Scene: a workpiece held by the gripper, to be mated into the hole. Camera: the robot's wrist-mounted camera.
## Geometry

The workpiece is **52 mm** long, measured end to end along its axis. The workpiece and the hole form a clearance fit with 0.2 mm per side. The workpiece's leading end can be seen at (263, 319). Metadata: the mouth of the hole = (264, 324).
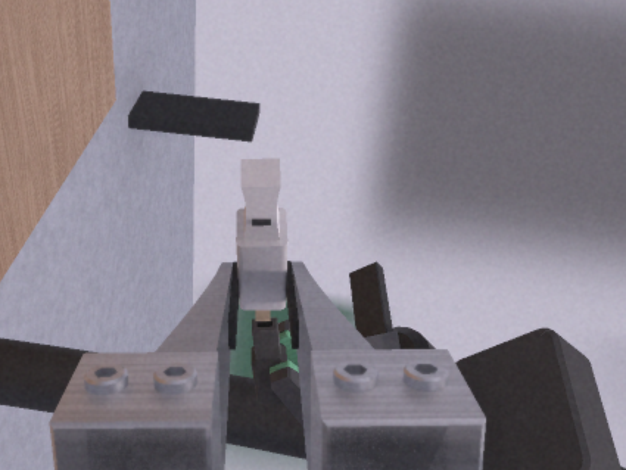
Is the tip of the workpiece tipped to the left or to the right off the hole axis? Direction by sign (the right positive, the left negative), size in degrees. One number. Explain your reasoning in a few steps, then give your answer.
Tip at (263, 319)
50 mm back along its center line: (260, 180)
If it were straight, that would be at (243, 174)
The difference has a component of 16.2 px to the right
At about 5.1 px/mm, that's 16.2 / 5.1 = 3.2 mm
Its rear end leans asin(3.2 / 50) = 4° that way, so its tip points to the left
Answer: -4
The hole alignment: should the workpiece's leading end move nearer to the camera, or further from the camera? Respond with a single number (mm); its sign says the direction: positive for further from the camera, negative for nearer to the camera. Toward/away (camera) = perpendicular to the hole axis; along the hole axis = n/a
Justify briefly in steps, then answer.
Tip at (263, 319), hole at (264, 324)
Gap along the axis ≈ 6.8 mm
Pushed straight in, it lands at (265, 334)
Its miss has a component of 10.2 px nearer to the camera
Scale that way ≈ 3.28 px/mm
Offset = 10.2 / 3.28 = 3.1 mm
Answer: 3.1
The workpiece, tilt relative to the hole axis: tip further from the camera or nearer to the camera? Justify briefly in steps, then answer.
If it were straight, the workpiece would be seen about 35° from end-on
It's seen about 32° from end-on
Its rear end leans 35 - 32 = 3° nearer to the camera, so its tip points further from the camera
Answer: Further
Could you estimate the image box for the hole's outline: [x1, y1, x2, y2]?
[256, 321, 272, 327]
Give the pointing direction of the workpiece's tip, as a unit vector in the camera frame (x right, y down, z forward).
[0.03, 0.65, 0.76]
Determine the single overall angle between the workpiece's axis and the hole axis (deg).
4
